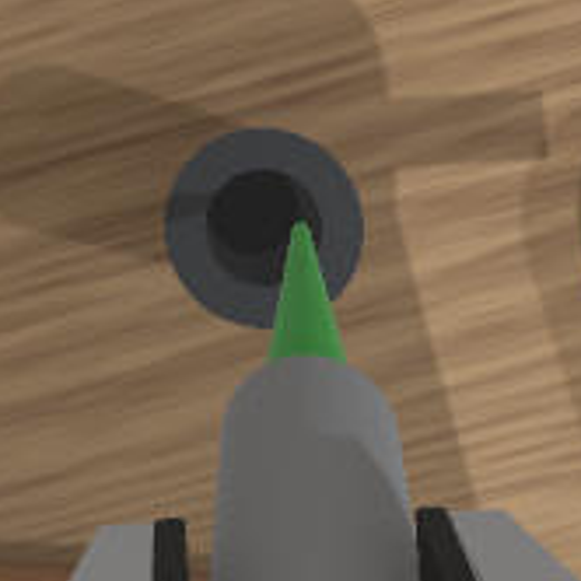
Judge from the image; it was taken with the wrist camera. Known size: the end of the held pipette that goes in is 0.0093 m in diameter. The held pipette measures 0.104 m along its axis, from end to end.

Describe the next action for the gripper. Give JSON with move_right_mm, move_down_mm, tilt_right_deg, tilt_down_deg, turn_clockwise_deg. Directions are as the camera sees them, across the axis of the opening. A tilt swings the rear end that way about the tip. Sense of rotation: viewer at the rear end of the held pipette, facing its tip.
{"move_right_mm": -3.8, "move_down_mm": 0.7, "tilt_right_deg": 3, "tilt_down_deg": -15, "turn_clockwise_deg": 0}
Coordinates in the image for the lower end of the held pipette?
(300, 229)
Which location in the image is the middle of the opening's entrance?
(263, 227)
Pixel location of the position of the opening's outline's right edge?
(322, 227)
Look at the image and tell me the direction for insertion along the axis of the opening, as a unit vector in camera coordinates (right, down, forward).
[0.08, 0.12, 0.99]
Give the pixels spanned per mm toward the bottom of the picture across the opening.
7.9
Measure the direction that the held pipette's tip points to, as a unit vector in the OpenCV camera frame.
[0.13, -0.14, 0.98]
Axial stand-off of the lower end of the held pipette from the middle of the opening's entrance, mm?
Hard to tell from nearly end-on: probably 0 to 20 mm. A side view would settle it.
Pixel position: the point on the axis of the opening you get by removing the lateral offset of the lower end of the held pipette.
(268, 235)
